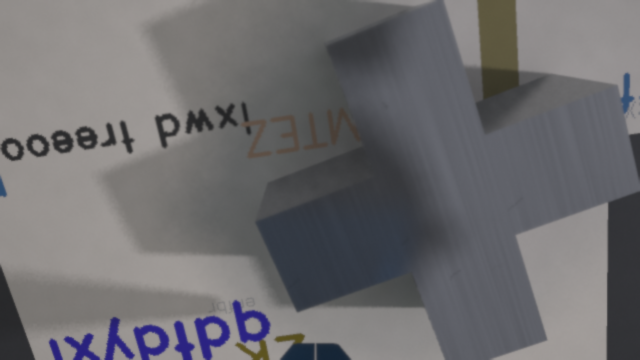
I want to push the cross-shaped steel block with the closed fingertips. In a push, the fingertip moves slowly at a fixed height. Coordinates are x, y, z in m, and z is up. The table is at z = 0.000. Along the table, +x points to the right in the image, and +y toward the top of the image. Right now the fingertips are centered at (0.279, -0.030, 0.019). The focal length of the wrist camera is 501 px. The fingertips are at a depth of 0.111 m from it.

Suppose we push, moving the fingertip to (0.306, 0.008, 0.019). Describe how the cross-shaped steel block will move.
It slides along with almost no turn.
